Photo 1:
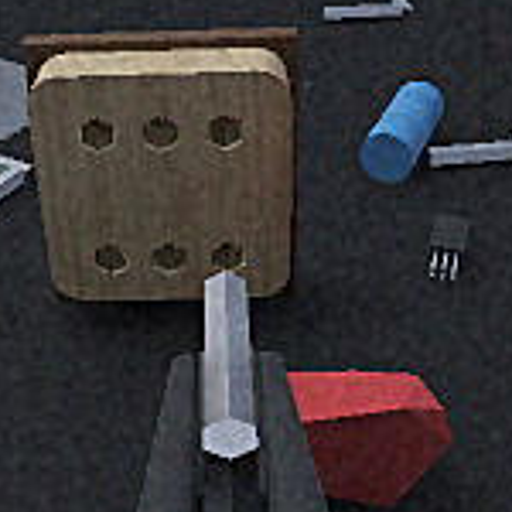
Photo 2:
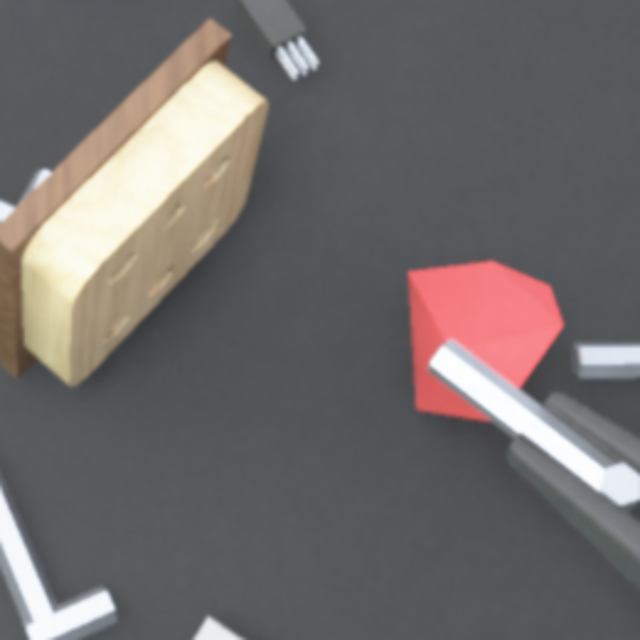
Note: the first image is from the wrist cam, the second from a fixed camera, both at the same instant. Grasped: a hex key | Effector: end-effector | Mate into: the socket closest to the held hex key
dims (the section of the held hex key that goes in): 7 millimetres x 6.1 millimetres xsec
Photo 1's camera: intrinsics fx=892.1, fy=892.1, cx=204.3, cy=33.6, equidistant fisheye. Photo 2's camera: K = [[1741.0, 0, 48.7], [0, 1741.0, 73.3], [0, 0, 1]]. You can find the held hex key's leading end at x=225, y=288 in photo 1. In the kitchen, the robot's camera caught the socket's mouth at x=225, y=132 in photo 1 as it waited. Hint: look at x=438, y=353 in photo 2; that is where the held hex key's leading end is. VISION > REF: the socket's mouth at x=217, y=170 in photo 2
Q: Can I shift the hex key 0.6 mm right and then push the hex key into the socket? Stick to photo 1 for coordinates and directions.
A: No. Tilt the hex key's back end 3° away from the camera, pivoting on its leading end. Then make that move, and guide it straight in.

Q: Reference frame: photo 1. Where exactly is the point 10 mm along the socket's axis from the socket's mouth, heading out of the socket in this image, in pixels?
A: x=225, y=157

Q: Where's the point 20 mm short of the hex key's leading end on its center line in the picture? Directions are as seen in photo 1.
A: x=227, y=375

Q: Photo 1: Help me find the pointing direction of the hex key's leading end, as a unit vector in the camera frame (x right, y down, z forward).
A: [0.00, -0.31, 0.95]

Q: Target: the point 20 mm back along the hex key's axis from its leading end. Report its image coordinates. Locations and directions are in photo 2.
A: x=536, y=429

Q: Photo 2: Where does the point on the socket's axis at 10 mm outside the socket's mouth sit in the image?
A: x=261, y=205

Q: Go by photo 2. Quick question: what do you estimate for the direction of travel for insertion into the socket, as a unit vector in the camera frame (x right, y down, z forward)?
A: [-0.73, -0.60, 0.32]

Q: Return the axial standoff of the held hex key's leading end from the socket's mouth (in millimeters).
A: 49.5

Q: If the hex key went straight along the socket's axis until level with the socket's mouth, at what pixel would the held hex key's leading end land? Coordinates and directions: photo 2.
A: x=215, y=173

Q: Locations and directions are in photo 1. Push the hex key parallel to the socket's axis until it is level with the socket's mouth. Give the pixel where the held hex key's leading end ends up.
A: x=222, y=134
